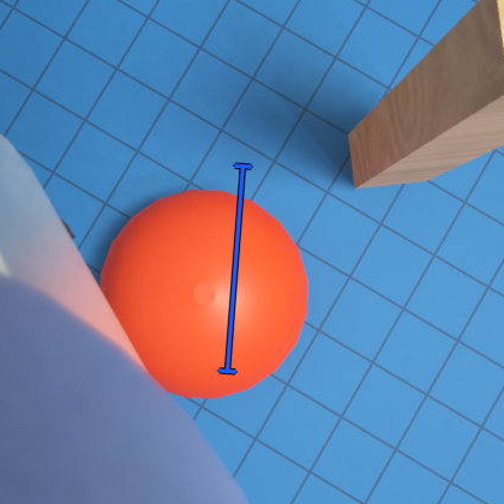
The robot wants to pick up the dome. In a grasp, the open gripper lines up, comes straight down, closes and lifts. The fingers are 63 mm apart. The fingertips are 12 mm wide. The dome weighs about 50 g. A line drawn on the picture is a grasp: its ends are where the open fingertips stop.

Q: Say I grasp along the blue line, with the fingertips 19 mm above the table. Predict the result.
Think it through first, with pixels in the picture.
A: Open fingertips: (227, 371) and (242, 166)
Way in: a finger hits the dome at (208, 373).
Answer: A finger hits the dome on the way in.
